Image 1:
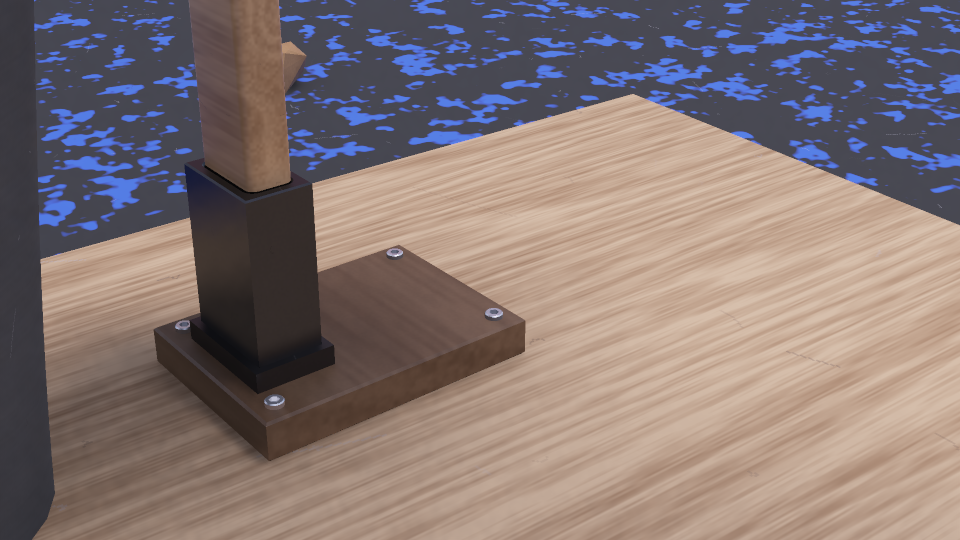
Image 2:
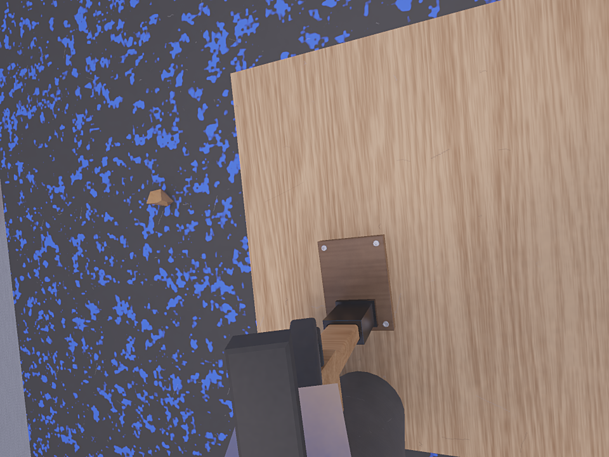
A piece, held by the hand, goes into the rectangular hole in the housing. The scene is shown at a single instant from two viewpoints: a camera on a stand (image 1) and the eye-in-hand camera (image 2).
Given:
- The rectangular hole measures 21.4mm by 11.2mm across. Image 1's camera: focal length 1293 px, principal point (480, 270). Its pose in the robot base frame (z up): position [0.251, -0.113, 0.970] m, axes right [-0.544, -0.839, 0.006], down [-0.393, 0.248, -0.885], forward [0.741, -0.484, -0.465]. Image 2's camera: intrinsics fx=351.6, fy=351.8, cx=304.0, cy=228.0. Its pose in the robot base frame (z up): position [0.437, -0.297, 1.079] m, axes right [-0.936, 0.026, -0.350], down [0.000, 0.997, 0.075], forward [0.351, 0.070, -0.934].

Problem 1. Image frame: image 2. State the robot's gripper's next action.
It's lined up and straight, so push it straight in.
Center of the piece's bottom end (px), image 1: (247, 171)
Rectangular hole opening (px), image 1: (247, 172)
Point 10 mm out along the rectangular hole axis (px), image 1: (243, 128)
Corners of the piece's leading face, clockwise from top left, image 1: (201, 162), (244, 151), (294, 180), (250, 193)
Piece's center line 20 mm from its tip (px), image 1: (239, 83)
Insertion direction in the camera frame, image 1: [-0.01, 0.89, 0.46]
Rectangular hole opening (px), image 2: (342, 332)
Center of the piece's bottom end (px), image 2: (343, 332)
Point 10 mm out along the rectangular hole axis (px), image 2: (339, 338)
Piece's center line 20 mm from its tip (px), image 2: (334, 344)
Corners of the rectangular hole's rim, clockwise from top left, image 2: (326, 324), (357, 324), (359, 341), (328, 340)
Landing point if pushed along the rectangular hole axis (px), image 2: (343, 332)
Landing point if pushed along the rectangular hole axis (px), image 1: (247, 172)
